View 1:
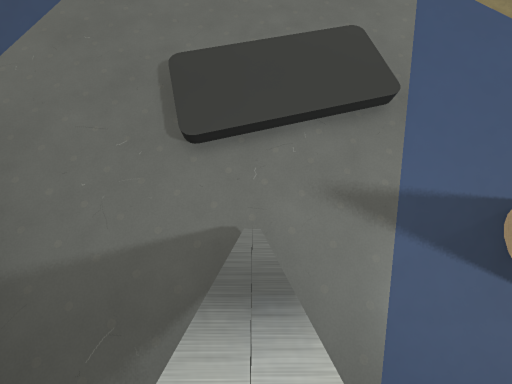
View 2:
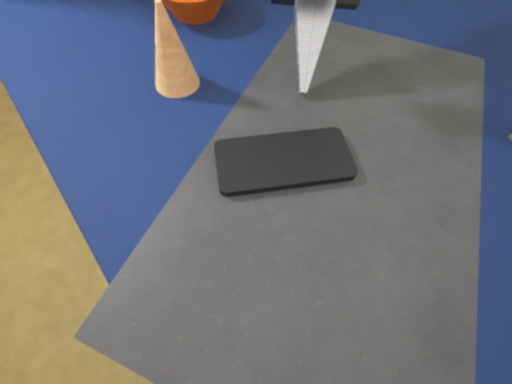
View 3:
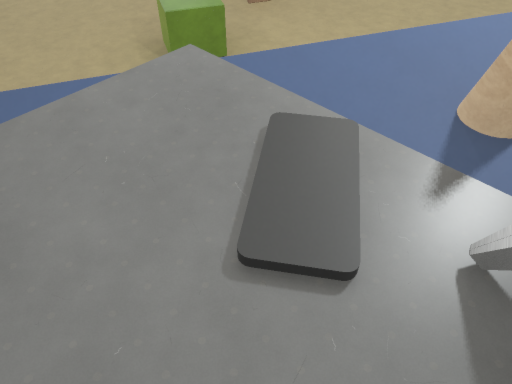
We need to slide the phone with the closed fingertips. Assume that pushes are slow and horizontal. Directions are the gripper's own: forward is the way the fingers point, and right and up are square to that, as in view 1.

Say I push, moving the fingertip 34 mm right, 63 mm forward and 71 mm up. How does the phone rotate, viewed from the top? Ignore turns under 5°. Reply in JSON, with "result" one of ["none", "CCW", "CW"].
{"result": "CCW"}
